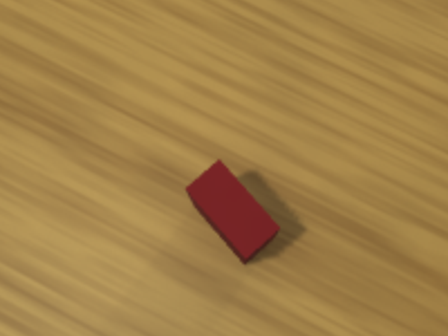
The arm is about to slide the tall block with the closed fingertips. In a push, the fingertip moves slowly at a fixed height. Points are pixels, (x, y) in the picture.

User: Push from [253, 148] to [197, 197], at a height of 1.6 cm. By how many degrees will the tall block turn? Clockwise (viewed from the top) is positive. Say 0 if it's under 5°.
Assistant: -48
